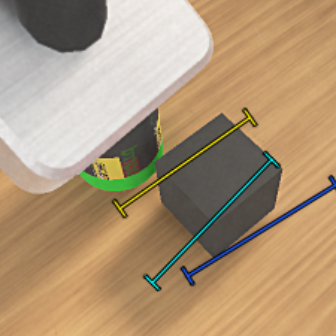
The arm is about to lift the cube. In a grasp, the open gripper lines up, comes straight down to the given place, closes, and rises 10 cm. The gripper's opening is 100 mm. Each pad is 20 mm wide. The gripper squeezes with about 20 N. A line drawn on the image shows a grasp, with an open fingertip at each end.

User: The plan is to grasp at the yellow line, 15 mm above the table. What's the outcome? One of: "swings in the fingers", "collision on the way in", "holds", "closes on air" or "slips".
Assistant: holds
